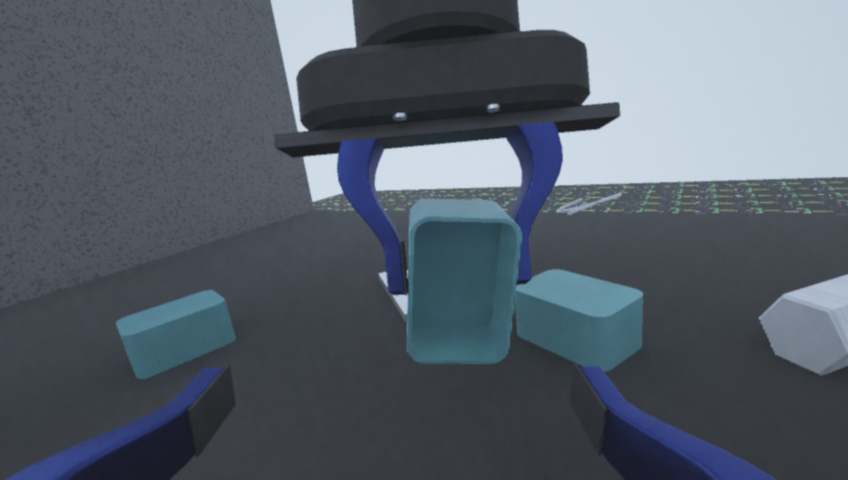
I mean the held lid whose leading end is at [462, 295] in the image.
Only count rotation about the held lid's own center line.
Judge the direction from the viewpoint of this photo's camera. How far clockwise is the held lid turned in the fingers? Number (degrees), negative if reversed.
7.1
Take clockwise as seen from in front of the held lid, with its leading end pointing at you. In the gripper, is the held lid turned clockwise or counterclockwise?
clockwise
